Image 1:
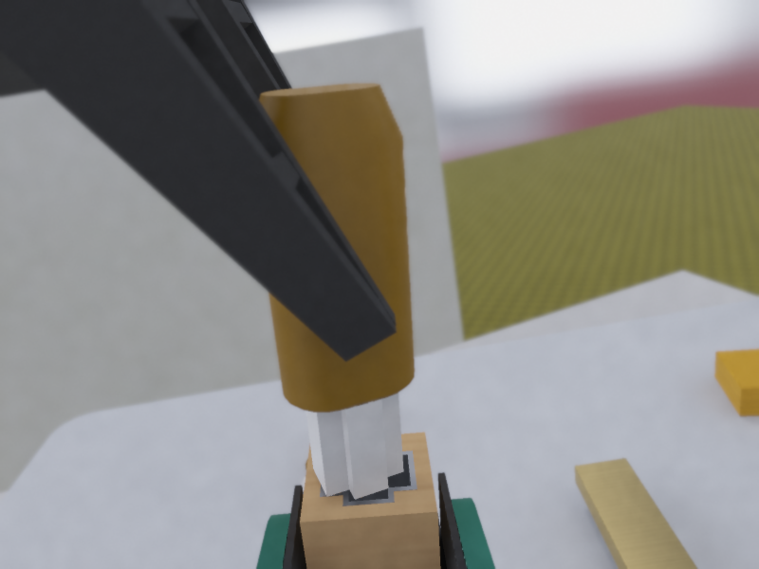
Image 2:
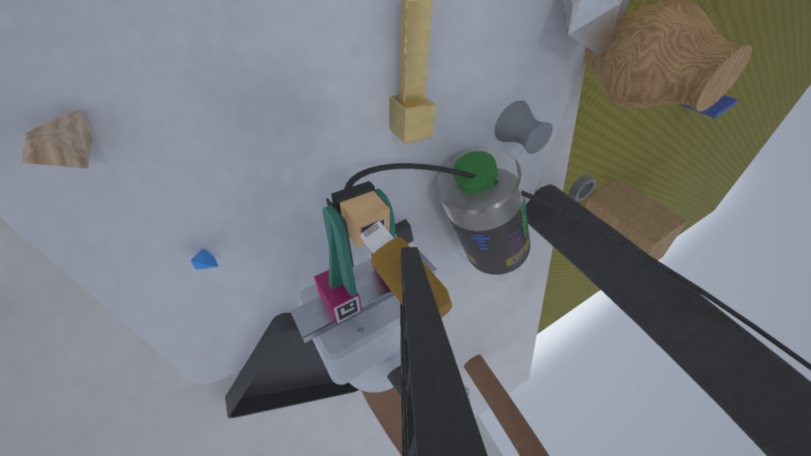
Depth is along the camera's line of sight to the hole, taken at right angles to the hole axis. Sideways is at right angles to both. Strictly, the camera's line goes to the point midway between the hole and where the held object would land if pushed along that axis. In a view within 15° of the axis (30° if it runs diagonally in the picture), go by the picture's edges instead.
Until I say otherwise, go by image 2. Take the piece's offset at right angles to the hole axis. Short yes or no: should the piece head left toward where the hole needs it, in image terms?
No
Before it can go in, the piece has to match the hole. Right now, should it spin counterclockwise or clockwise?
clockwise
